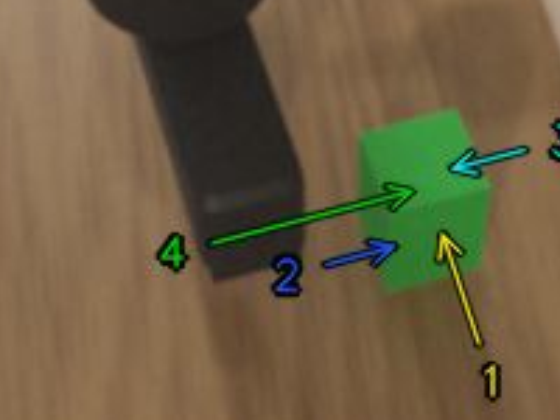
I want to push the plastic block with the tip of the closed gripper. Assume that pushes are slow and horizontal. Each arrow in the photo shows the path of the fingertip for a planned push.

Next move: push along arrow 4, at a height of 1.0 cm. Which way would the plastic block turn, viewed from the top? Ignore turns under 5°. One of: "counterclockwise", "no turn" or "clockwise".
clockwise
